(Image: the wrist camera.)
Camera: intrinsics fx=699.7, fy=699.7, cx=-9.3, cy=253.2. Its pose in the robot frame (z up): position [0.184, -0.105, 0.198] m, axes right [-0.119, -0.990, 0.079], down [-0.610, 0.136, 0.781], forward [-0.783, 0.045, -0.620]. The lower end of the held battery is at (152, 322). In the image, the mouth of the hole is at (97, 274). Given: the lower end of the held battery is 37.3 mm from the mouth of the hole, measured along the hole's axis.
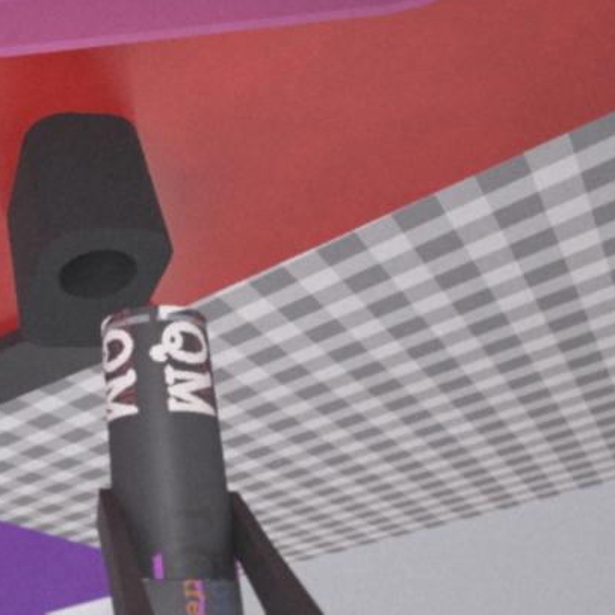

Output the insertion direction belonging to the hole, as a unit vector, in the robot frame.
[0.00, 0.00, -1.00]
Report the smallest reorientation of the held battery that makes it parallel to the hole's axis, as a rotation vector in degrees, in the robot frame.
[7, 12, 0]
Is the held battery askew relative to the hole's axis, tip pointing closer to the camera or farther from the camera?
closer
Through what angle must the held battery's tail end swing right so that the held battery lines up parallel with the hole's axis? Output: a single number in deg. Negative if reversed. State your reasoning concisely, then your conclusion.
Tip at (152, 322)
50 mm back along its center line: (178, 593)
If it were straight, that would be at (221, 583)
The difference has a component of 43.9 px left
At about 6.08 px/mm, that's 43.9 / 6.08 = 7.2 mm
Its tail end leans asin(7.2 / 50) = 8° that way, so its tip points right
Answer: 8
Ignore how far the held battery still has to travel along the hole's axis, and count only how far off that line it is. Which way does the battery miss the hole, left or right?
right
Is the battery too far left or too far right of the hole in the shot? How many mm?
Right, 10.0 mm
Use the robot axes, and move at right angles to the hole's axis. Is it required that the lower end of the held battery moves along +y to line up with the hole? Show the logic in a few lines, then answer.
Move right ≈ -10.0 mm, along [0.15, -0.99, 0.00]
Move farther from the camera ≈ 31.7 mm, along [-0.99, -0.15, 0.00]
y: -10.0 × -0.99 + 31.7 × -0.15 = 5.1 mm
Answer: yes
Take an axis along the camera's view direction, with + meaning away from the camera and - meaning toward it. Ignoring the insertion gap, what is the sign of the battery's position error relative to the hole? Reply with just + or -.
-
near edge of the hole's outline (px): (90, 251)
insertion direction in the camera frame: [-0.08, -0.78, 0.62]
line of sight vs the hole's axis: 55 deg
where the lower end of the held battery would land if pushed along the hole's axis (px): (118, 191)
